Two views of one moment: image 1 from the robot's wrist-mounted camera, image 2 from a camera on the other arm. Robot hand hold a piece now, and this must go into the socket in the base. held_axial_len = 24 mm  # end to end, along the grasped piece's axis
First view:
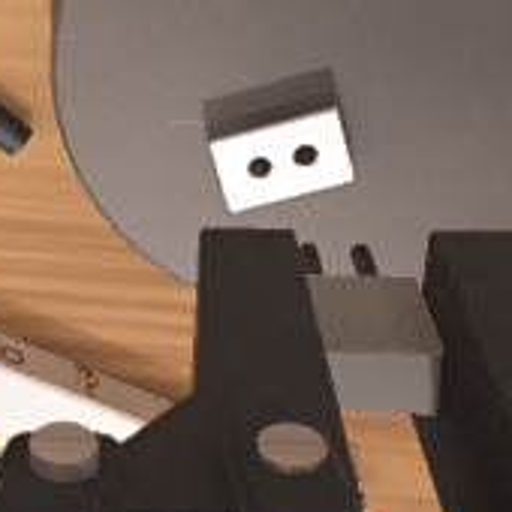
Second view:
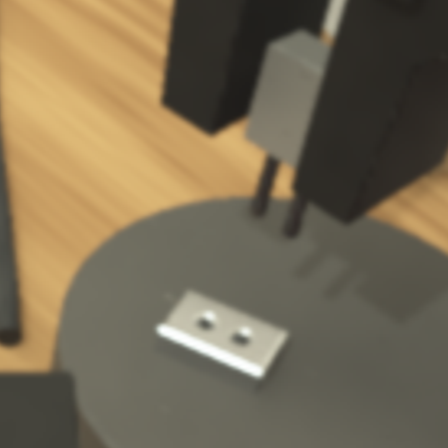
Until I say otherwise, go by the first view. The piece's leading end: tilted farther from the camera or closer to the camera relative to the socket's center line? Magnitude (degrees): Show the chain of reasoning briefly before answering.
If it were straight, the piece would be seen about 33° from end-on
It's seen about 28° from end-on
Its rear end leans 33 - 28 = 5° closer to the camera, so its leading end points farther from the camera
So: 5 degrees farther
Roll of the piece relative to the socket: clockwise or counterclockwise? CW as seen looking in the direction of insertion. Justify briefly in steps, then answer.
Across its leading end, its midline runs from [297, 251] to [370, 252]
Matched to the socket, that would run from [298, 260] to [369, 243]
So it's rolled about 17° clockwise
So: Clockwise
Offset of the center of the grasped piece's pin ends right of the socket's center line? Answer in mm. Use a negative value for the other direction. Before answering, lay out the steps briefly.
Leading end at [333, 251], socket at [282, 162]
Gap along the axis ≈ 19.6 mm
Pushed straight in, it lands at [305, 156]
Its miss has a component of 23.4 px right
Scale that way ≈ 9.32 px/mm
Offset = 23.4 / 9.32 = 2.5 mm
So: +2.5
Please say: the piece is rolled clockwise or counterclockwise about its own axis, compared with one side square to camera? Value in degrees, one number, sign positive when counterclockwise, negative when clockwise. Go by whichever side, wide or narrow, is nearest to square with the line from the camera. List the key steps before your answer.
Across its leading end, its midline runs from [297, 251] to [370, 252]
Square to the camera, that would run from [298, 261] to [369, 242]
So it's rolled about 19° clockwise
So: -19
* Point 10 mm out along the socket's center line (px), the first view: [295, 208]
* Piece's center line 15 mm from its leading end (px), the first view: [356, 329]
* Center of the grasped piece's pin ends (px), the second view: [273, 223]
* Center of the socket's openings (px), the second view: [223, 329]
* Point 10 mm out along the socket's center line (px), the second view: [238, 273]
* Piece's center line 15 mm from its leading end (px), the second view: [304, 120]
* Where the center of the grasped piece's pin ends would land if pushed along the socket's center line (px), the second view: [241, 337]
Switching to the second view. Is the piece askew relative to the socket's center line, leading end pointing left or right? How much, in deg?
1 degree left
